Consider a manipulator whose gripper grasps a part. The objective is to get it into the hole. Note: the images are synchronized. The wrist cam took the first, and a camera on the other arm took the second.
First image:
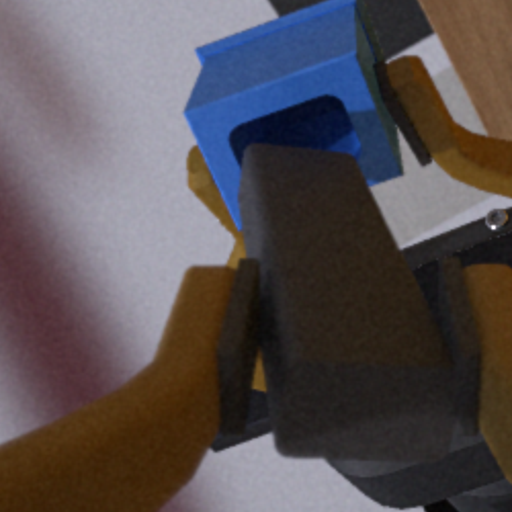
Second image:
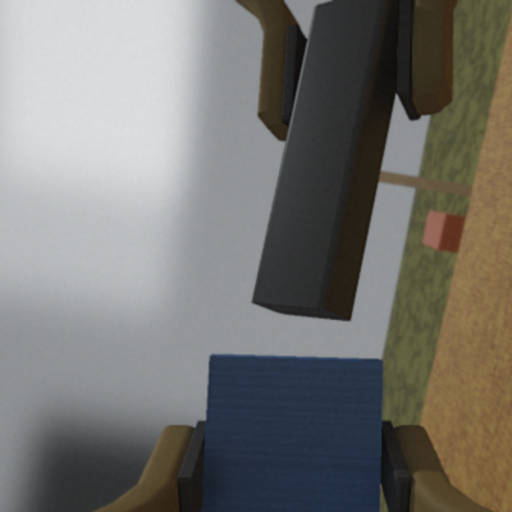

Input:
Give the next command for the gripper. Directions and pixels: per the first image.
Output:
Swing the part's rear end 8.6° to the left and 4.1° further from the camera, pivoting on its tip. Turn it 30.3° anticlockwise, as seen from its rear end. Shift the part 2 mm nearer to the camera. Then slide it straight in.
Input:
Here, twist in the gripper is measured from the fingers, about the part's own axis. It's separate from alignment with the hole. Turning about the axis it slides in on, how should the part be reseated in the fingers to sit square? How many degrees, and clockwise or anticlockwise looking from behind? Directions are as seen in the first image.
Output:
9.8 degrees anticlockwise
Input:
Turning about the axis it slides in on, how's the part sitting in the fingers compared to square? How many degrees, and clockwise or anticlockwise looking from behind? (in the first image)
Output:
9.8 degrees clockwise
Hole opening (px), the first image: (295, 145)
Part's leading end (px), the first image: (297, 180)
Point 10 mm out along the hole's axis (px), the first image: (292, 175)
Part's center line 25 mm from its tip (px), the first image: (324, 266)
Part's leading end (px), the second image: (300, 311)
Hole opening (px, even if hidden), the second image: (300, 361)
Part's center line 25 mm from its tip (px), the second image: (331, 163)
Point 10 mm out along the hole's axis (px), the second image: (302, 300)
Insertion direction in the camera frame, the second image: [-0.04, 0.99, -0.10]
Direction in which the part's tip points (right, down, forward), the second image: [-0.20, 0.98, -0.08]
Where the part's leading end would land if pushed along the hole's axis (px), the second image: (298, 360)
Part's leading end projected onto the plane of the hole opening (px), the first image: (299, 156)
